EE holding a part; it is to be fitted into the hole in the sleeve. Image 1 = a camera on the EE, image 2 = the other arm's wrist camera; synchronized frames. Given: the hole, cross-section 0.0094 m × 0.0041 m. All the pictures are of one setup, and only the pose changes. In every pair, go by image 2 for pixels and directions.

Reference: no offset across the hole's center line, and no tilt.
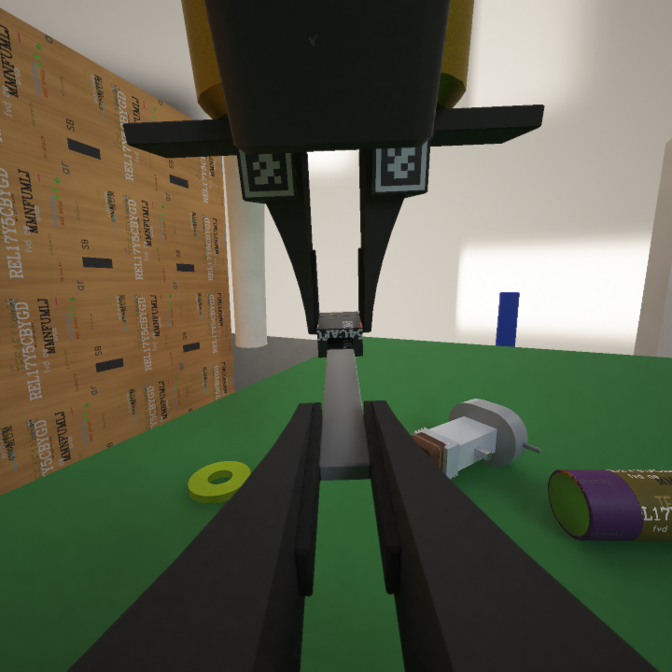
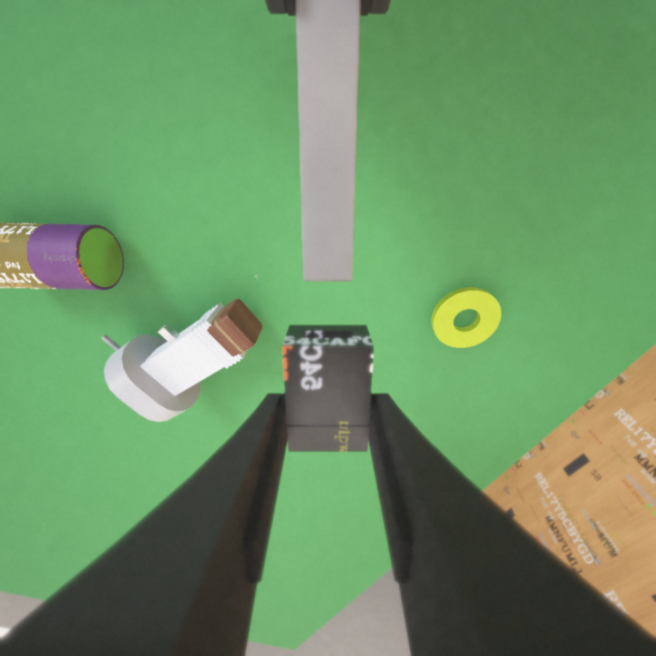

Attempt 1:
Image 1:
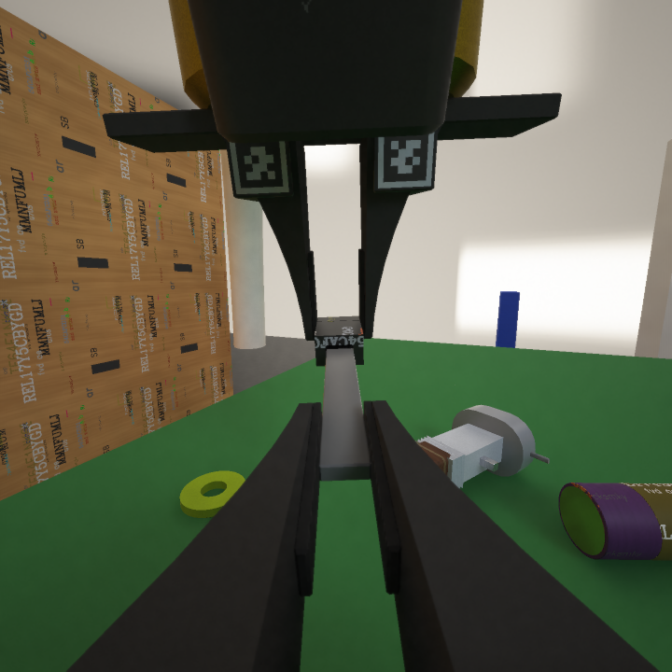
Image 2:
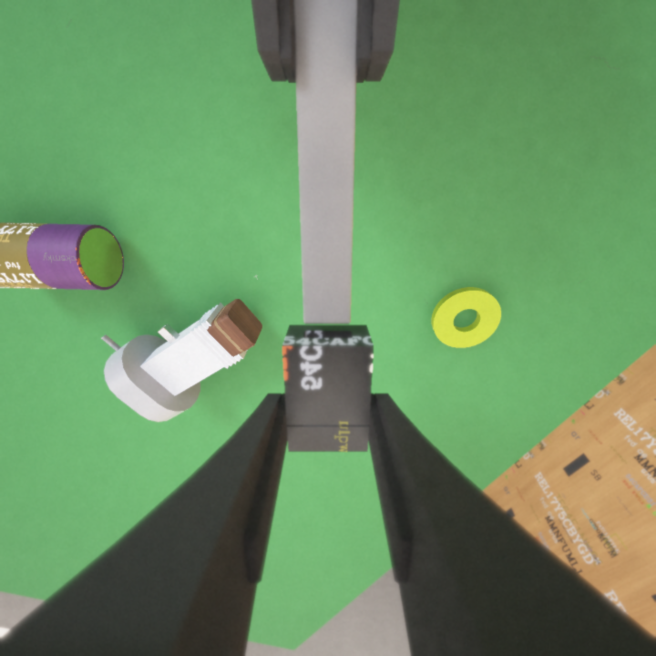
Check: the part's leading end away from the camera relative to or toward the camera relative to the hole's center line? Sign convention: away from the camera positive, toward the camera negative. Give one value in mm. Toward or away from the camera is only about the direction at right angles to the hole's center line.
0

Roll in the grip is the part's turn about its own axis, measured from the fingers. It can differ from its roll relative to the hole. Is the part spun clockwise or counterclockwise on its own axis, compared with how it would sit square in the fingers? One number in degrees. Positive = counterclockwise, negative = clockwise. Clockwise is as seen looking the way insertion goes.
0

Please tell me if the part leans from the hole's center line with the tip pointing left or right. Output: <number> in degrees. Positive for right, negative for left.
0

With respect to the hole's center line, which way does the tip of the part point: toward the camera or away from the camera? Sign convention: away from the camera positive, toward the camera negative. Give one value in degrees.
0
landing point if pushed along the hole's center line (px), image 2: (327, 334)

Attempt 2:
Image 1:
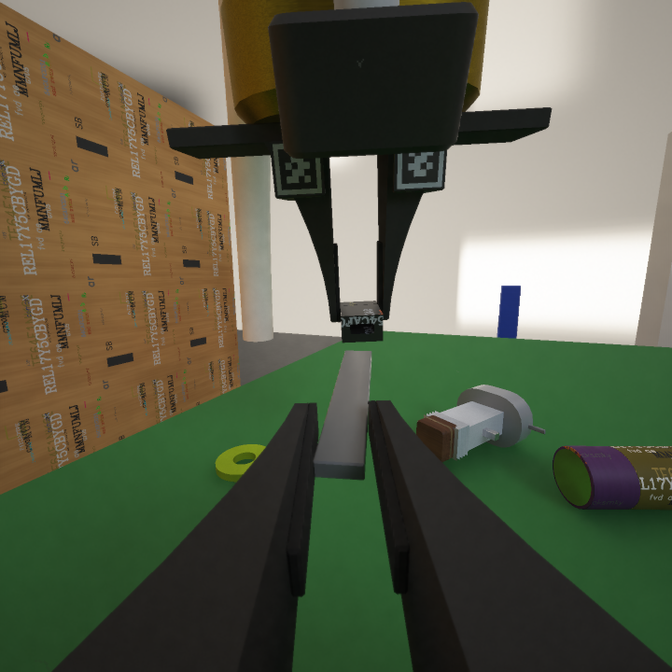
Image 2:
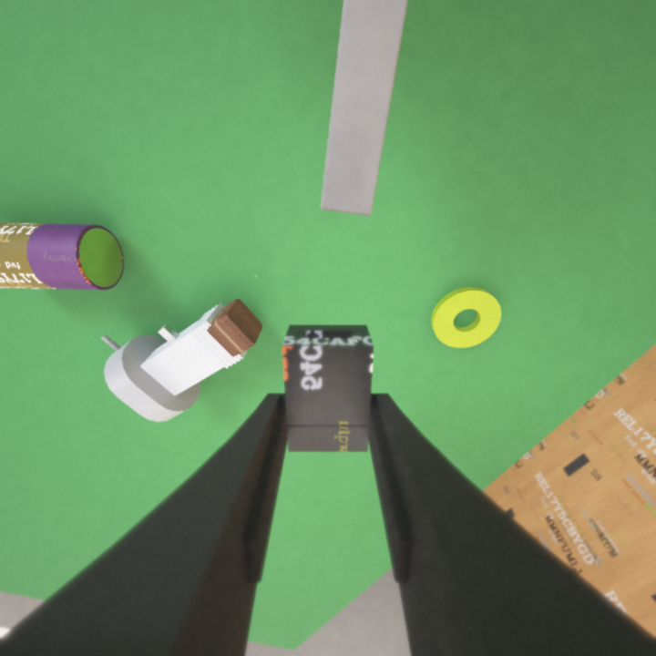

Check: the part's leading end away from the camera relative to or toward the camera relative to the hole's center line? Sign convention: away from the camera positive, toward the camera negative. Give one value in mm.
2

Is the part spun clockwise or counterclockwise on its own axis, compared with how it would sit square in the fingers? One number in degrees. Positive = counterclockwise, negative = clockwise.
0

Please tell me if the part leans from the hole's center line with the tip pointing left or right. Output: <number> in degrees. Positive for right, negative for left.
-7

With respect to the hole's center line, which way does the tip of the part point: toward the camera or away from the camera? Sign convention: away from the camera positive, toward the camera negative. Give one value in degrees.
2
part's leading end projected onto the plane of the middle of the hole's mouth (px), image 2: (343, 331)

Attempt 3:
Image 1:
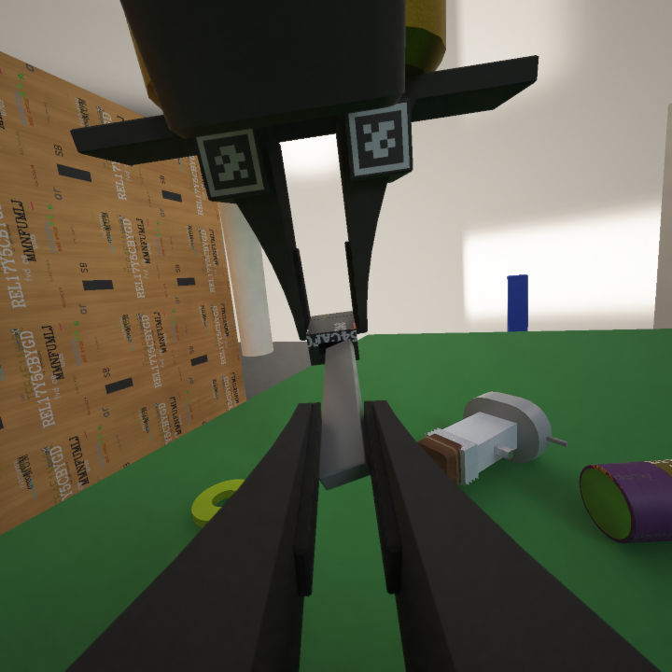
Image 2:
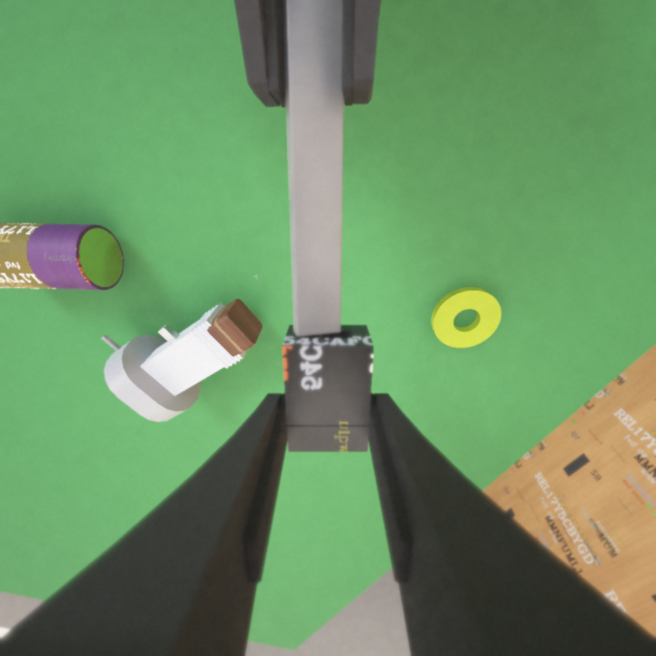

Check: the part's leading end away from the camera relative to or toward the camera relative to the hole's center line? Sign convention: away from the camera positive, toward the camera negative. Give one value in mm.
0

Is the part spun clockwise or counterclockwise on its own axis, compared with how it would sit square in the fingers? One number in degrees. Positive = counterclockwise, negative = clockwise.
23

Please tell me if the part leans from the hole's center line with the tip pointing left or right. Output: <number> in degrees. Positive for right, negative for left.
0

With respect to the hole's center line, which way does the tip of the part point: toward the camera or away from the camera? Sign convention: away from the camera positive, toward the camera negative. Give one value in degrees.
-3
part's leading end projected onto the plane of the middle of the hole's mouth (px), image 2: (317, 334)
